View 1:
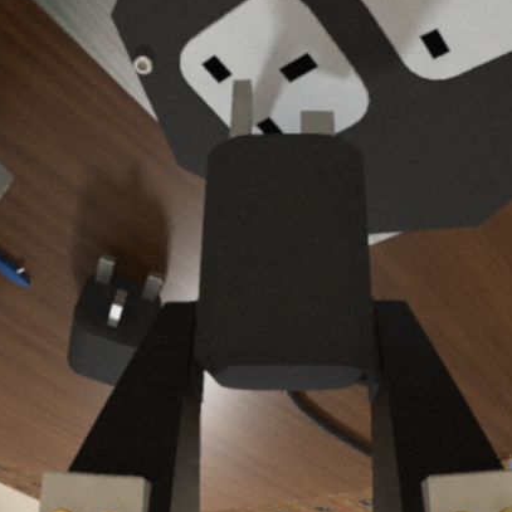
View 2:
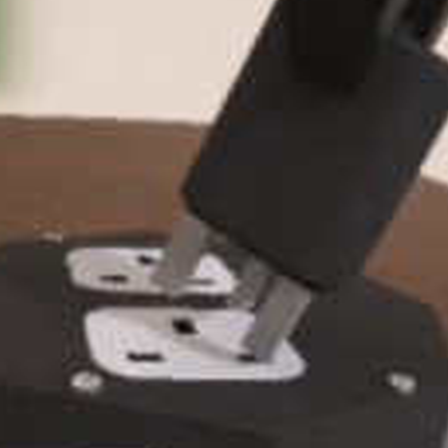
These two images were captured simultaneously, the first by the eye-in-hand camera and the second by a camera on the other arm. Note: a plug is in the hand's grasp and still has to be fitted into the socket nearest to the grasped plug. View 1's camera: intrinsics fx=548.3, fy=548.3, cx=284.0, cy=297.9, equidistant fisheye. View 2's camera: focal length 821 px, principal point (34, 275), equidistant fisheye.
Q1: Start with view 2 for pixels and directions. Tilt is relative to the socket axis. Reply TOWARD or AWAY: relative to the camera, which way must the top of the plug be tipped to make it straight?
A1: AWAY
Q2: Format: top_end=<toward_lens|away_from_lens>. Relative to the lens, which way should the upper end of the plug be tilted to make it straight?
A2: top_end=away_from_lens
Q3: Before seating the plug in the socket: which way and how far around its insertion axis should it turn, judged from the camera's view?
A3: counterclockwise 37°
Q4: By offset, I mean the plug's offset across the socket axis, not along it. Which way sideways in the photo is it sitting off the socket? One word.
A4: right
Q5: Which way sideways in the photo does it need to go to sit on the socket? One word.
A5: left
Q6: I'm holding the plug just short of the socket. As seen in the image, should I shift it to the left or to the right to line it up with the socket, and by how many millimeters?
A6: To the left, 6.4 mm
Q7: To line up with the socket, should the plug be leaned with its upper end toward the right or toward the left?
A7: Its upper end should be leaned toward the left.
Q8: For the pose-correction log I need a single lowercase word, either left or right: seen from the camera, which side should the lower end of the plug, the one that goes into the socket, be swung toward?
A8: right
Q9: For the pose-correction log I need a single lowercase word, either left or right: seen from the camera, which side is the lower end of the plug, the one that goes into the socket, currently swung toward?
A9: left
